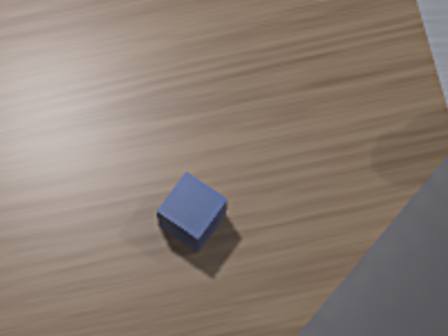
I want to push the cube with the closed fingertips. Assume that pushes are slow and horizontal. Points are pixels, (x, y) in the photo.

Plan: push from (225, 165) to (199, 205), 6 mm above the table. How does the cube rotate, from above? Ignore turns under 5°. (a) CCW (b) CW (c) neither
c
